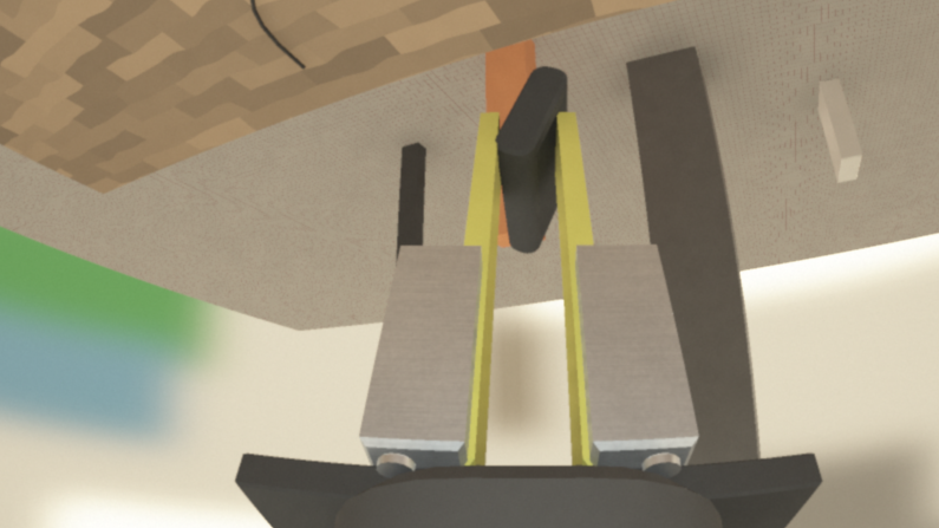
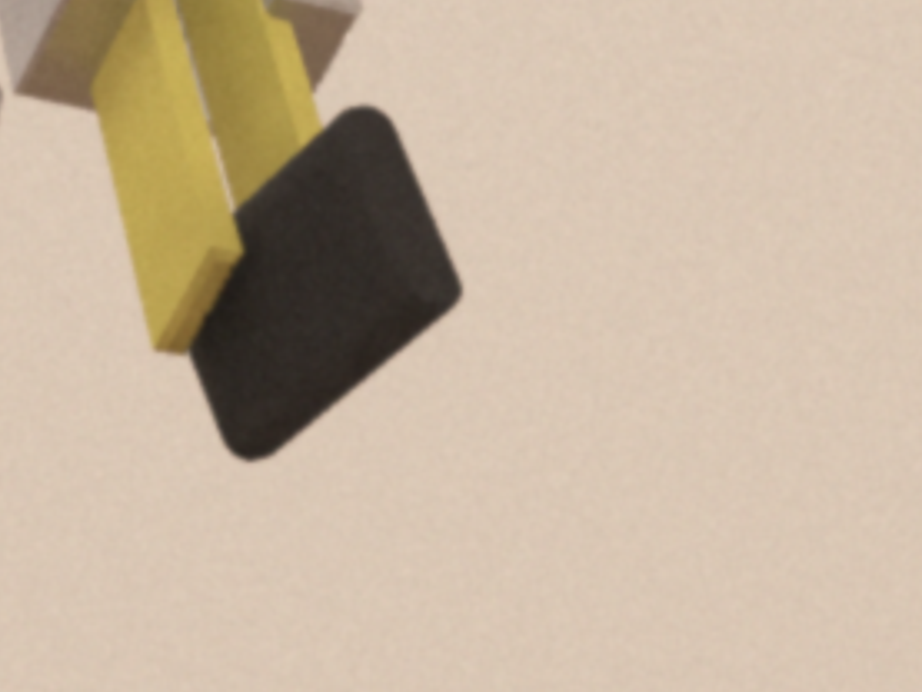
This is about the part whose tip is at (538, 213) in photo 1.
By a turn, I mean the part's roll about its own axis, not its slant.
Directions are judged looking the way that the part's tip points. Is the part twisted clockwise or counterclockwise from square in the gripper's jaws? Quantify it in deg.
22° clockwise
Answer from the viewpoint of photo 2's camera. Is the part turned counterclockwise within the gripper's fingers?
yes
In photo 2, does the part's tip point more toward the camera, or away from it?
toward
